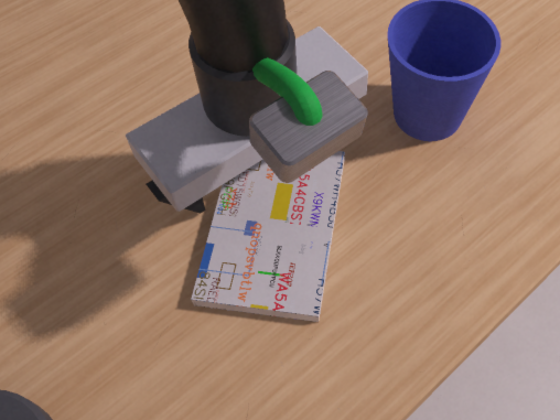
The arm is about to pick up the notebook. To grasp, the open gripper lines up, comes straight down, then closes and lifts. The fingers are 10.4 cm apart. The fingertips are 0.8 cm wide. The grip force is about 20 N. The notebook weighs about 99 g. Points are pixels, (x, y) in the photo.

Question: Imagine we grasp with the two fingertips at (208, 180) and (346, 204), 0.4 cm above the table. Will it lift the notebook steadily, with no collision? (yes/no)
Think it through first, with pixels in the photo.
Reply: Way in: clear.
The fingers overlap it by 0.8 cm from their tips.
Width at the pads: 8.4 cm
Once gripped, the pads press on it head-on.
Weight: about 99 g
Center of mass: (273, 223), 2.7 cm horizontally from the middle of where it's gripped
The pads can hold that.
Answer: yes
